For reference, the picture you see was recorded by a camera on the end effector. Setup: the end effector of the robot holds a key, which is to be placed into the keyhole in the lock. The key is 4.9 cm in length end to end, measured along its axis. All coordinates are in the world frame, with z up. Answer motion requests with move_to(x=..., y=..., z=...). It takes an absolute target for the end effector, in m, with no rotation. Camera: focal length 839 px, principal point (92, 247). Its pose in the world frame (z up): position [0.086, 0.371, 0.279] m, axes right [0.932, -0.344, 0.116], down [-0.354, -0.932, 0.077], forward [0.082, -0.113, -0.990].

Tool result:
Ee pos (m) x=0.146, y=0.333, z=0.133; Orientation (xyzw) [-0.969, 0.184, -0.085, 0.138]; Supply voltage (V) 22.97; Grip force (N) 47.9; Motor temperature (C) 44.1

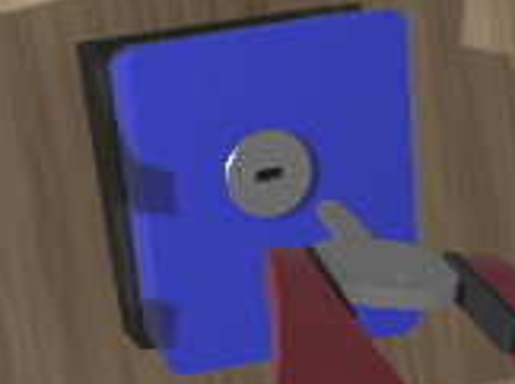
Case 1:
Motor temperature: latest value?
44.1 C
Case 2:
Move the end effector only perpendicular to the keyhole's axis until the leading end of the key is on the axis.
move_to(x=0.143, y=0.337, z=0.133)
